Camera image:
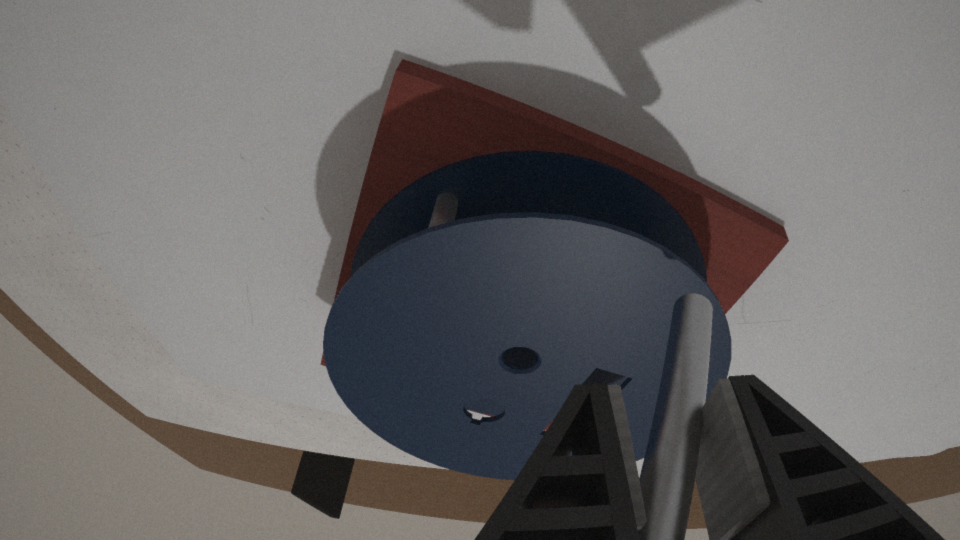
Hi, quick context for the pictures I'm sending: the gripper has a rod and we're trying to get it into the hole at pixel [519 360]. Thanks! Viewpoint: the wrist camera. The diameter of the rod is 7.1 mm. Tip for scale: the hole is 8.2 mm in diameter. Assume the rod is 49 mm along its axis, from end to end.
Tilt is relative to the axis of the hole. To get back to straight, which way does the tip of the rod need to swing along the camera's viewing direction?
Toward the camera
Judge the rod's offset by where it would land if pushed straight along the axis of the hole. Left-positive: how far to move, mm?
35.1 mm
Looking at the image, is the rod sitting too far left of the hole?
No
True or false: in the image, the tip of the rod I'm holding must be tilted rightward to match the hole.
False
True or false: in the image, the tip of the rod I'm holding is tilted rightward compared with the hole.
True
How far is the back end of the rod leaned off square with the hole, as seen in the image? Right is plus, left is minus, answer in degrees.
-17°
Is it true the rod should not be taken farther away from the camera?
No
